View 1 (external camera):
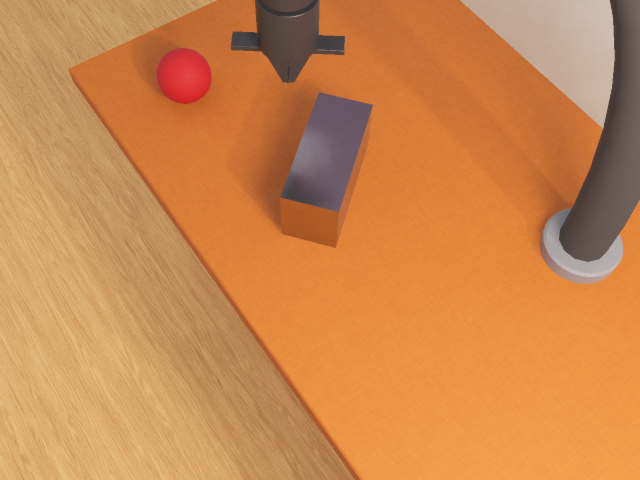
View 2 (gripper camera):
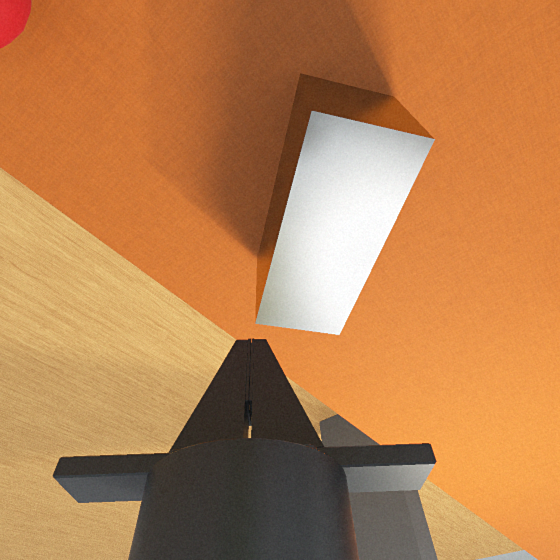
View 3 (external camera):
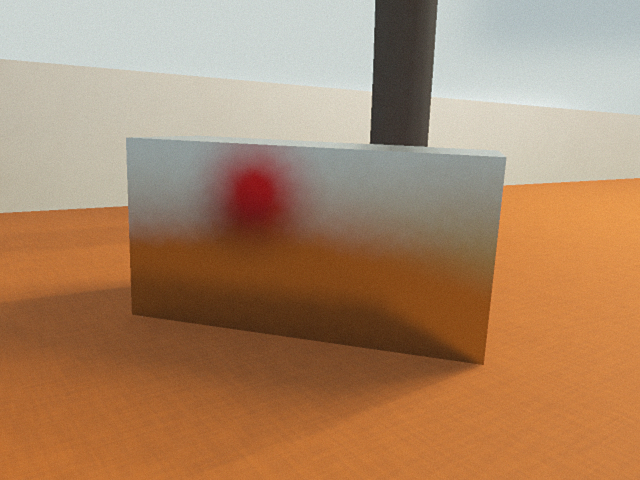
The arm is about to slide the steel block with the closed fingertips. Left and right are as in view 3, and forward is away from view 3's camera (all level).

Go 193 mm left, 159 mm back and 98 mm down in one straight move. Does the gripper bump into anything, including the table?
No.
